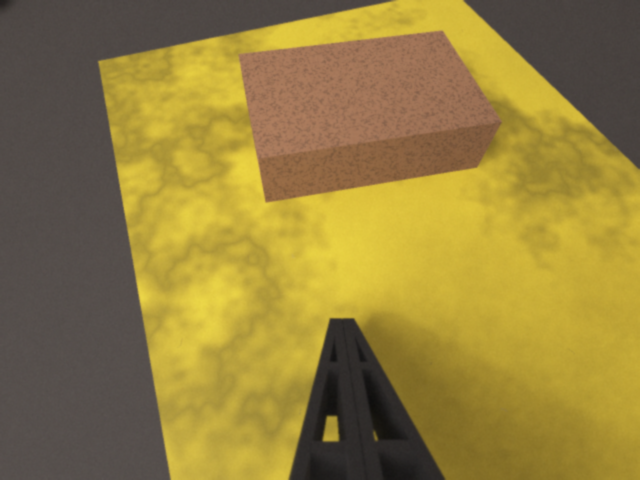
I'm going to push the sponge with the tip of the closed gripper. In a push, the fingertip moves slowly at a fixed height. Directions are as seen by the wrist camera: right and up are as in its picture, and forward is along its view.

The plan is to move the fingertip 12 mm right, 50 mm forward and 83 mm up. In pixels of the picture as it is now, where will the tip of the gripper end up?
(363, 126)

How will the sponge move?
It slides along with almost no turn.

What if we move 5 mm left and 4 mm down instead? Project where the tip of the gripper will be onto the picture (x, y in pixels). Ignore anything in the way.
(326, 350)

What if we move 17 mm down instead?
(341, 388)
